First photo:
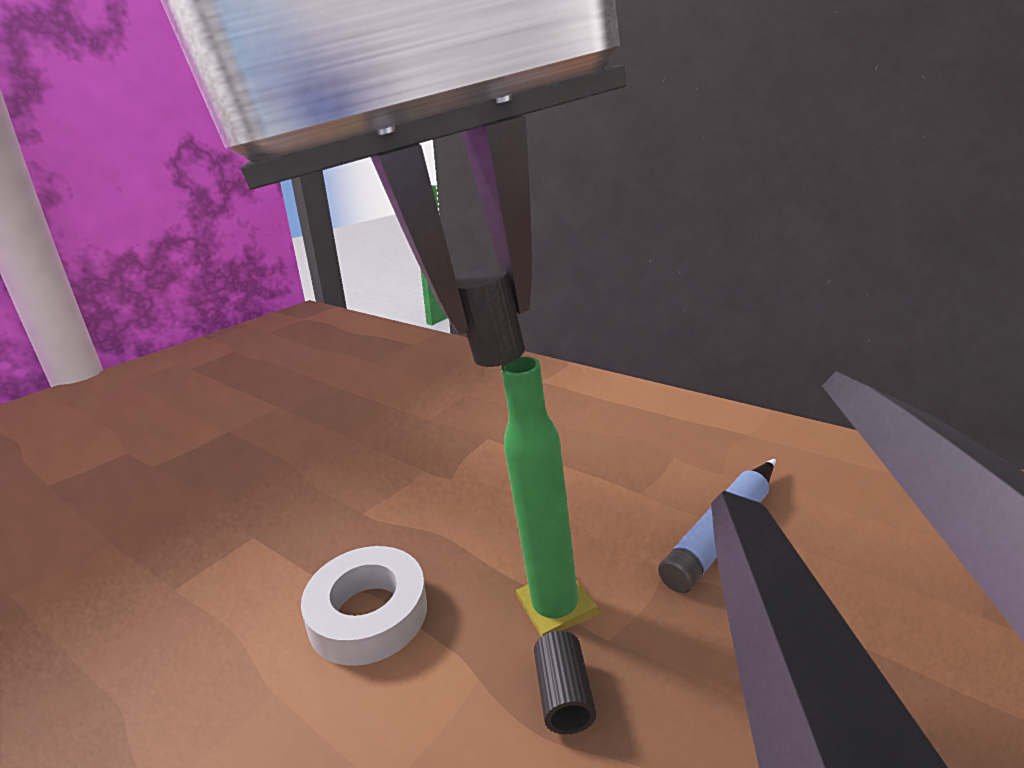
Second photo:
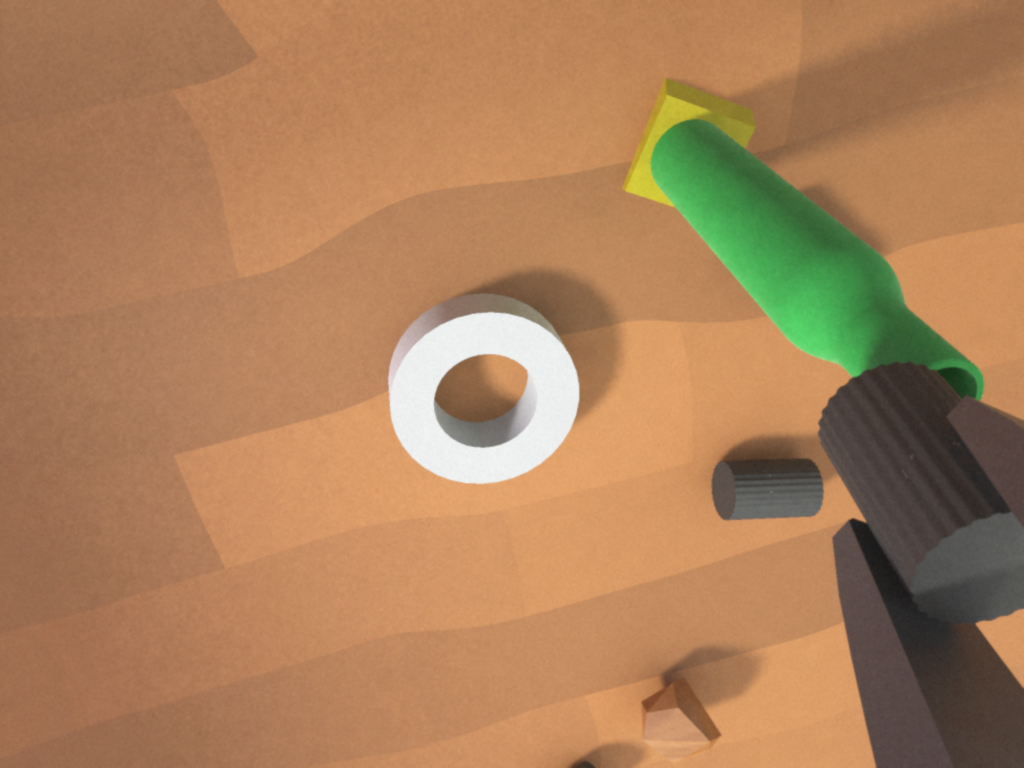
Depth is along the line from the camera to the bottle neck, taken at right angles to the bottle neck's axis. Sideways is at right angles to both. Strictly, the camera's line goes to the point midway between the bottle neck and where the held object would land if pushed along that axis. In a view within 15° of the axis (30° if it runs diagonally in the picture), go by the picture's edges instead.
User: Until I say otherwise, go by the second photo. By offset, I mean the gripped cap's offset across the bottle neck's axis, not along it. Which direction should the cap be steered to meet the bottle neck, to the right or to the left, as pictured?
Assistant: It should be steered to the right.

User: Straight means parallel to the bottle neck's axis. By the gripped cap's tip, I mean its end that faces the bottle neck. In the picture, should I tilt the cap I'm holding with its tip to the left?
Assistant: Yes
